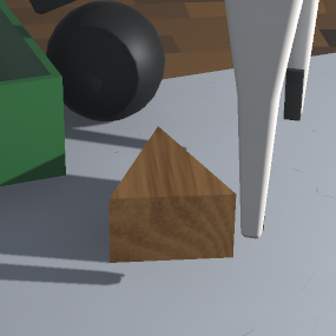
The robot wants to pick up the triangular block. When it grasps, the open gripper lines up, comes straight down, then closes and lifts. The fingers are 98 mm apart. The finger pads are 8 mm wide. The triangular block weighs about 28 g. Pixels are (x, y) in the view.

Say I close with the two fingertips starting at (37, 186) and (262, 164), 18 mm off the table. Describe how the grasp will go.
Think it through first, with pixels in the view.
Way in: clear.
The fingers overlap it by 12 mm from their tips.
Width at the pads: 20 mm
Once gripped, the pads press on it about 20° from head-on.
Weight: about 28 g
Center of mass: (167, 202), 19 mm horizontally from the middle of where it's gripped
The pads can hold that.
Answer: It's held firmly, and lifts cleanly.
